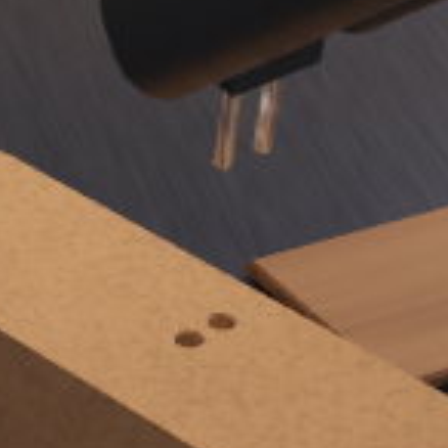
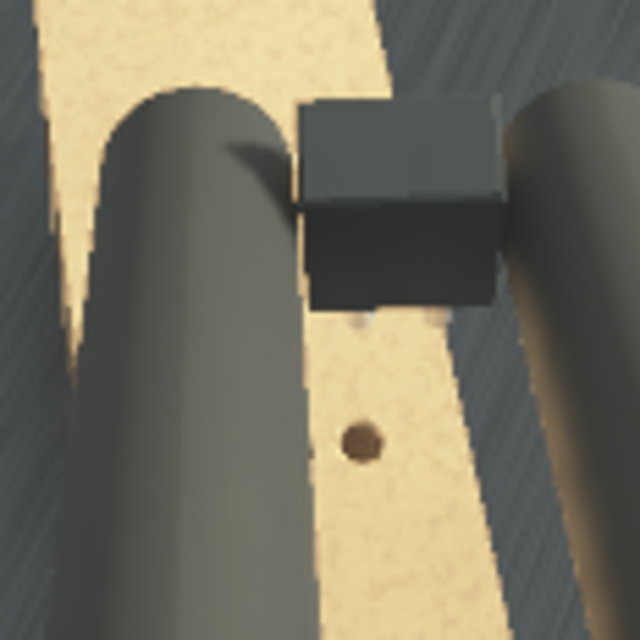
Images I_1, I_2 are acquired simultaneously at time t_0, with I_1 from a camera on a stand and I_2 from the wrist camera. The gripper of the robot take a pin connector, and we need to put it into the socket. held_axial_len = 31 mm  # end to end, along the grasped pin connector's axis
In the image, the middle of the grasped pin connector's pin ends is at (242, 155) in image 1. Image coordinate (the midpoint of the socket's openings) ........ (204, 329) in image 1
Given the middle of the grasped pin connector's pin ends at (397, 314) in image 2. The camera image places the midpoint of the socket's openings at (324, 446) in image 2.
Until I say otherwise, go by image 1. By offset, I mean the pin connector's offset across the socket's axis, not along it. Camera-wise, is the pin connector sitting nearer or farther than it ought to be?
farther
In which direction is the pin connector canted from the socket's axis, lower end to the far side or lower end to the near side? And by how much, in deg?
Far side, 9°
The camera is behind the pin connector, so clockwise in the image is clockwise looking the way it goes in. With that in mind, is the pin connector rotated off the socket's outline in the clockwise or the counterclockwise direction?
It's rotated off in the clockwise direction.
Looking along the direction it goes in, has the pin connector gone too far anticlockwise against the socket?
No
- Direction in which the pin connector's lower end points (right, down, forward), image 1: [-0.07, 0.62, 0.78]
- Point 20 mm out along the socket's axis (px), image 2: (339, 322)
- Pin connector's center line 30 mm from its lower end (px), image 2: (399, 151)
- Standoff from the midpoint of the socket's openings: 19 mm
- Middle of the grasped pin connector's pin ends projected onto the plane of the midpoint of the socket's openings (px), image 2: (379, 431)
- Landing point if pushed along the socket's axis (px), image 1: (226, 314)
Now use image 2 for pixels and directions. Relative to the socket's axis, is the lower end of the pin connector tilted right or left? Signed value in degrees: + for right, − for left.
3
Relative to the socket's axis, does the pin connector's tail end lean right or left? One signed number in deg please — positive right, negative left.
-3
